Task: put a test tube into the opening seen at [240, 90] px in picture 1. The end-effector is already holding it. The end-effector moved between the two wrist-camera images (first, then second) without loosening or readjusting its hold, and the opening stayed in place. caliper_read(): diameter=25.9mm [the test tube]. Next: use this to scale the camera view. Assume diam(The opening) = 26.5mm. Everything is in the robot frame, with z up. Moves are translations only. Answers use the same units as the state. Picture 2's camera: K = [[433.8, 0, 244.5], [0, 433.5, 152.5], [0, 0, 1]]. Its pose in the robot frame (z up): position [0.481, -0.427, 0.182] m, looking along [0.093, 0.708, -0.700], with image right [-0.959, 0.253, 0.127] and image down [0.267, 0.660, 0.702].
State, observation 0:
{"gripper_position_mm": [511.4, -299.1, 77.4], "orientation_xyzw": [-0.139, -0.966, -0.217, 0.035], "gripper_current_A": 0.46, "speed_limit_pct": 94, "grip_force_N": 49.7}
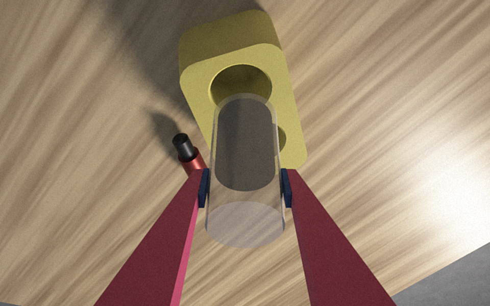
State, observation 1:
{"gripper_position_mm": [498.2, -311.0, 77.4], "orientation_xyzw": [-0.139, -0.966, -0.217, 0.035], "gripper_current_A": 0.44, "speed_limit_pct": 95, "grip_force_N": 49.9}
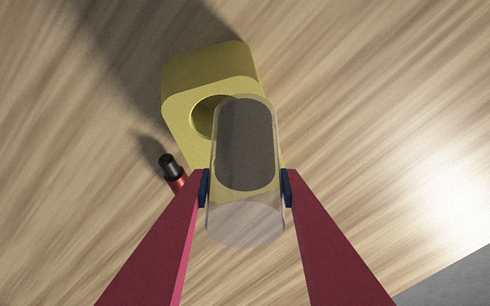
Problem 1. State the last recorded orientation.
[-0.139, -0.966, -0.217, 0.035]

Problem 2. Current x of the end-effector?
498.2 mm

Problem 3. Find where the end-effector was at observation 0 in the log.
[511.4, -299.1, 77.4]

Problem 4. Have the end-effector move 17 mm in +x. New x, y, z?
[515.2, -311.0, 77.4]
